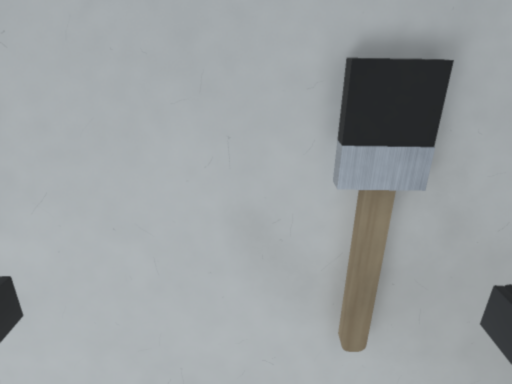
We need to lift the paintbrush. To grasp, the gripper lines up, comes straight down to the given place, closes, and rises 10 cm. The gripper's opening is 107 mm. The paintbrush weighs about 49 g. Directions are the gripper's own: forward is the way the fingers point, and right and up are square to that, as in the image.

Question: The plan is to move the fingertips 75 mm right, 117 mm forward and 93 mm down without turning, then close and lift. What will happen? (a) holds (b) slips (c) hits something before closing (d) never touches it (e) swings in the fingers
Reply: d

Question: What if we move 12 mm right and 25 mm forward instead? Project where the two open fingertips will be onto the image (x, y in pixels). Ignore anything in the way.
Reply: [113, 240] and [476, 247]

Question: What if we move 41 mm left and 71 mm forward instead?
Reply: [28, 178] and [285, 184]
